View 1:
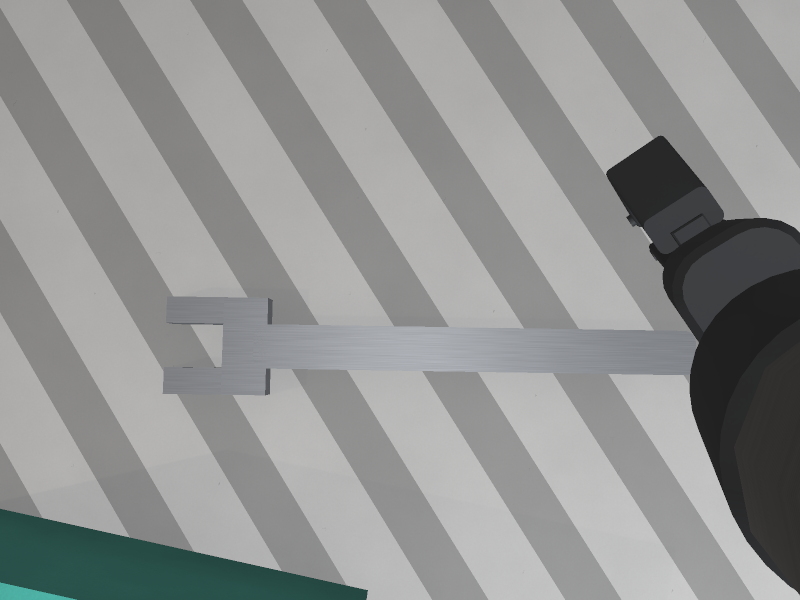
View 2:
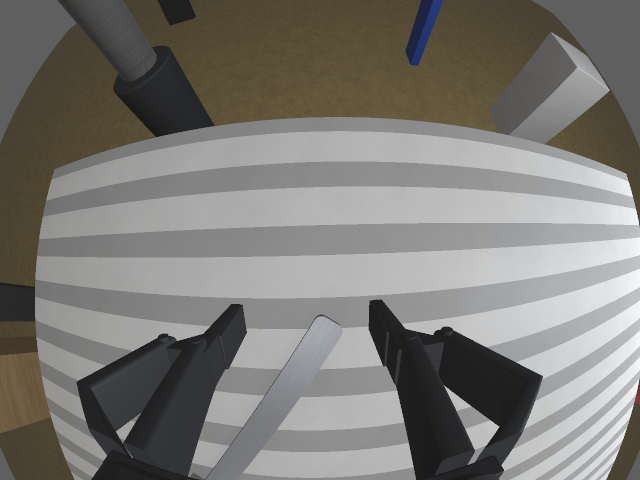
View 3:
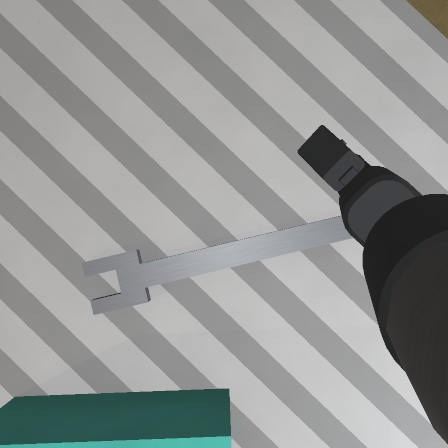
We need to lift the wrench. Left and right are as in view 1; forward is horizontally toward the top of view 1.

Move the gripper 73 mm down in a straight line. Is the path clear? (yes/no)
no
